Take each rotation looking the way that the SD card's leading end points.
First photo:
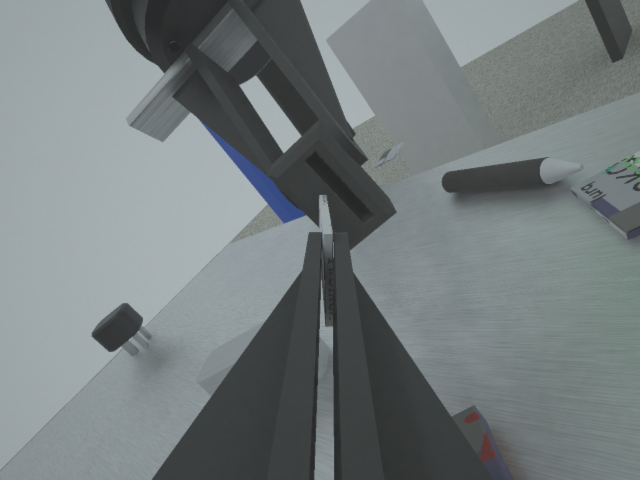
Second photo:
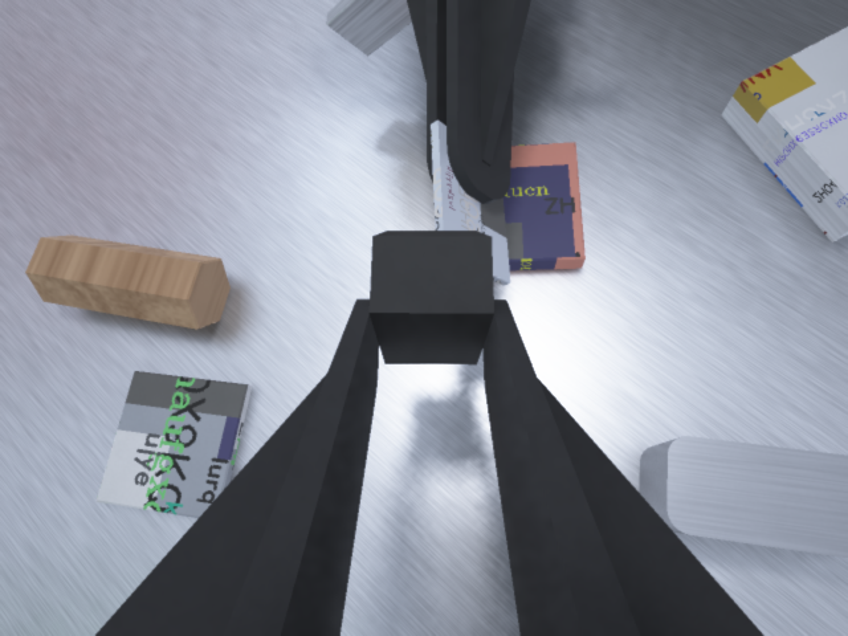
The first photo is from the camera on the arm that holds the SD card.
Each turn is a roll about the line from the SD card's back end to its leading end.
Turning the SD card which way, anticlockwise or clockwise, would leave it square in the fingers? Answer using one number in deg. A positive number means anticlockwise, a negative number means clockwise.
-2.0
